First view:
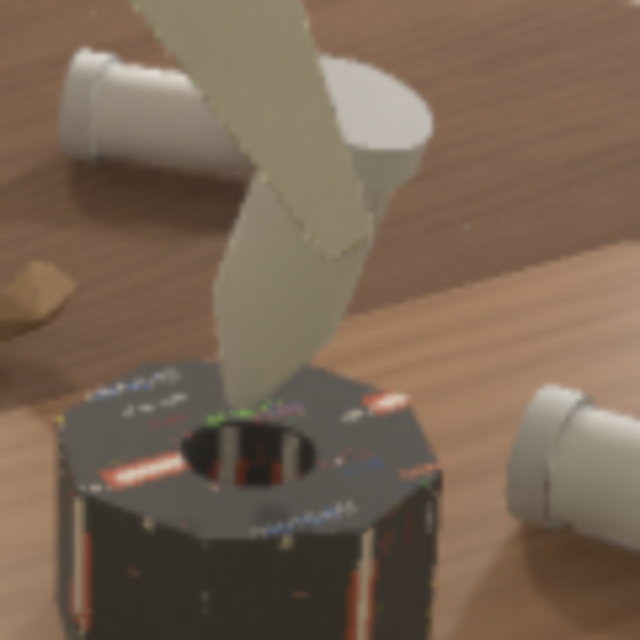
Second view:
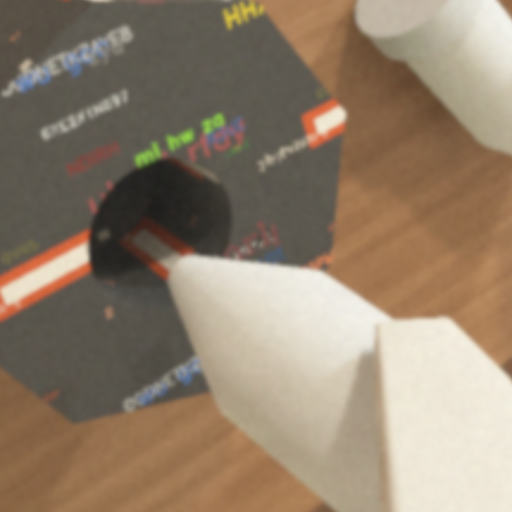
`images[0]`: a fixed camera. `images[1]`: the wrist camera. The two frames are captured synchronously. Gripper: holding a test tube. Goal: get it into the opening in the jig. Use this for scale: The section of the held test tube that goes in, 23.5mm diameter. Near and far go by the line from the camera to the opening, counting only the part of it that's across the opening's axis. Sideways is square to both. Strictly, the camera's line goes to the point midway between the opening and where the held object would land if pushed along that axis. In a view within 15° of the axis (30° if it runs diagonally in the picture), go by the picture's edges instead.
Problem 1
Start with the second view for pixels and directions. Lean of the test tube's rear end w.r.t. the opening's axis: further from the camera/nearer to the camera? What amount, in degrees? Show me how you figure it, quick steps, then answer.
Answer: Tip at [183, 273]
30 mm back along its center line: [324, 380]
If it were straight, that would be at [290, 354]
The difference has a component of 49.3 px further from the camera
At about 5.6 px/mm, that's 49.3 / 5.6 = 8.8 mm
Its rear end leans asin(8.8 / 30) = 17° that way, so its tip points nearer to the camera
Answer: 17 degrees further
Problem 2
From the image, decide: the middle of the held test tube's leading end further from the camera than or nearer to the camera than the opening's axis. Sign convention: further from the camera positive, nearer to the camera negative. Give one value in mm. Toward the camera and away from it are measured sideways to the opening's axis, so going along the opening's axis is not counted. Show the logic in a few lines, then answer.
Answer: The second view: tip at [183, 273], opening at [162, 234]
The first view: tip at [240, 400], opening at [248, 453]
Let g be the gap along the axis, d the offset away from the second view's camera, and s the offset downward in the second view
s ≈ 2.8 mm
In the second view it looks 6.0 mm out along the axis: 0.55 g + 0.84 d - 0.01 s = 6.0
In the first view it looks 9.6 mm out along the axis: 0.87 g - 0.22 d - 0.44 s = 9.6
Solving: g = 12.2 mm, d = -0.8 mm
Answer: -0.8
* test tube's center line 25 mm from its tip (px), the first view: [281, 292]
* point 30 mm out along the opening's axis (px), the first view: [255, 308]
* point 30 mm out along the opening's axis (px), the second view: [258, 303]
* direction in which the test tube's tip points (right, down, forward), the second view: [-0.71, -0.36, 0.61]
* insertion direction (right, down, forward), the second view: [-0.57, -0.19, 0.80]
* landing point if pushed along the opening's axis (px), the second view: [148, 246]
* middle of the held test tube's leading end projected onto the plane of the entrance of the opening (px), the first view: [238, 458]
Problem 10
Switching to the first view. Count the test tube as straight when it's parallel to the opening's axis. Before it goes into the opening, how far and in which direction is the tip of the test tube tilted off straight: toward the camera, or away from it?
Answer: 8° away from the camera
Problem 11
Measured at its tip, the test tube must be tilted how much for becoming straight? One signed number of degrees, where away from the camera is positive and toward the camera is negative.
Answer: -8°
